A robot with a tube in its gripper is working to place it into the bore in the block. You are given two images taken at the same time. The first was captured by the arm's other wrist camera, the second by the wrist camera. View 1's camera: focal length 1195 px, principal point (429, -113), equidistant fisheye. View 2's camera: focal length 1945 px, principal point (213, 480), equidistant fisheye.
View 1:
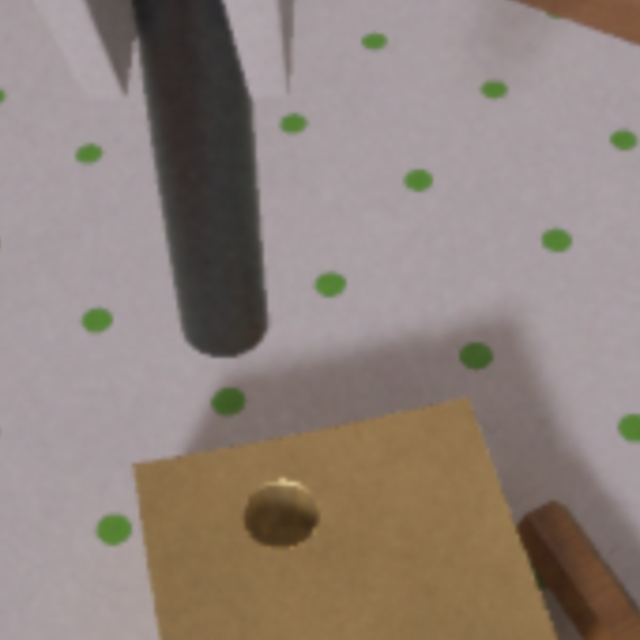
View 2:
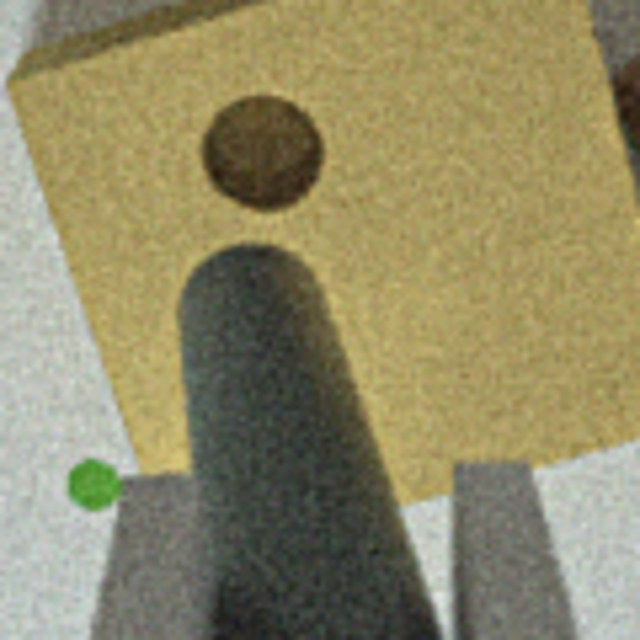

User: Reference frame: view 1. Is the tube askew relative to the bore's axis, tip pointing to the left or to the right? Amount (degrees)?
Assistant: 3 deg left
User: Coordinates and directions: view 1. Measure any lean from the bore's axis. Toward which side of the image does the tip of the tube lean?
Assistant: Left
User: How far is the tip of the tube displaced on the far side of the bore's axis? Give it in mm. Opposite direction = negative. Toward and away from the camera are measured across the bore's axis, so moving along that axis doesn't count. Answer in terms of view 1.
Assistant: 1
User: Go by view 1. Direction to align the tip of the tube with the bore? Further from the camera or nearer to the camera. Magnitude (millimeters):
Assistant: 1 mm nearer
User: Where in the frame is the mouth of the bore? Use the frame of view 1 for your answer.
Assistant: (280, 514)
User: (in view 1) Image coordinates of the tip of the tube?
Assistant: (224, 322)
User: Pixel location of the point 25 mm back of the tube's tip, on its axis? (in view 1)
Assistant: (212, 218)
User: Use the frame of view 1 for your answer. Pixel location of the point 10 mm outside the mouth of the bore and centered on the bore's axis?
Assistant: (275, 491)
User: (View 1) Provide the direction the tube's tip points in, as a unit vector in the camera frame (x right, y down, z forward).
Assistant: [-0.05, 0.83, 0.55]
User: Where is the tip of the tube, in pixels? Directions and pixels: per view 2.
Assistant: (252, 315)
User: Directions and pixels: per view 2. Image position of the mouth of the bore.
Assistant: (263, 153)
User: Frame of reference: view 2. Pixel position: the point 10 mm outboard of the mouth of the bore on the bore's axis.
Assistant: (264, 171)
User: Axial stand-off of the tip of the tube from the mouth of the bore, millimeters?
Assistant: 67 mm
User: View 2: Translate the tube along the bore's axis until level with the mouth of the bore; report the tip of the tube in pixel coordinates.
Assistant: (249, 153)
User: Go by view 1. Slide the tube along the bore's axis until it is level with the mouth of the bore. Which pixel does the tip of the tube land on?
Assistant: (271, 513)
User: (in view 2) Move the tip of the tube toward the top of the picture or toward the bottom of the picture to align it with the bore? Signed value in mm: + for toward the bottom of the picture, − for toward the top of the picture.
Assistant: 0
